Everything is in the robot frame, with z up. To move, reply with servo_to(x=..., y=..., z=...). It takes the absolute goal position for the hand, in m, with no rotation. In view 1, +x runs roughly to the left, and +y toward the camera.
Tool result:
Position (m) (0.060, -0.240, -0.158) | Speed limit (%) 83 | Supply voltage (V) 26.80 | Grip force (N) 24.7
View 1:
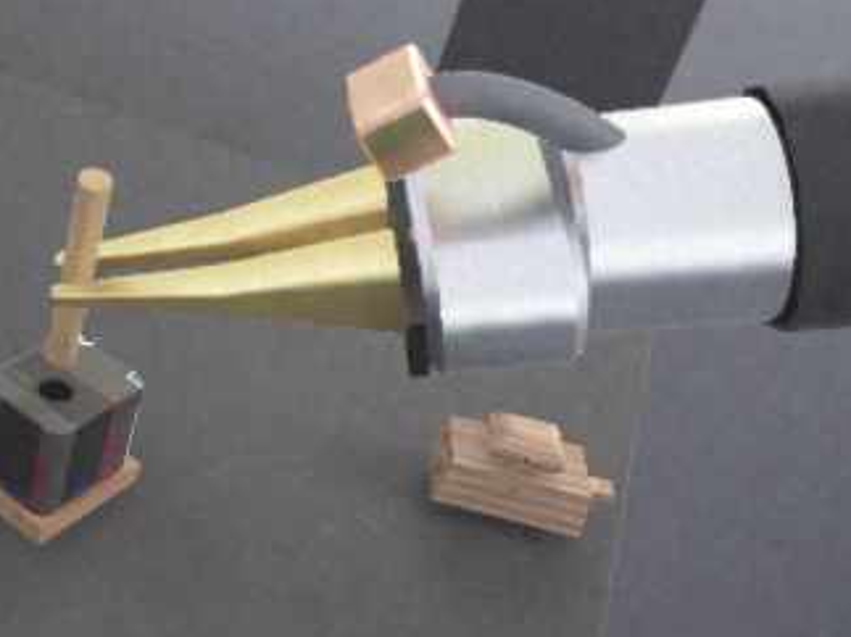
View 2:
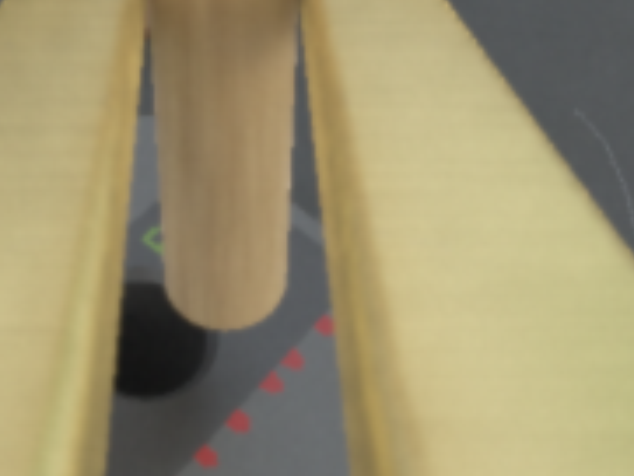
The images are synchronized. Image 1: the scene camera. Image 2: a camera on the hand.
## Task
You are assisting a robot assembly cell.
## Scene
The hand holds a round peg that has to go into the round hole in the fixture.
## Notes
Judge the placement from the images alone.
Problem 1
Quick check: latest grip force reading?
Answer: 24.7 N
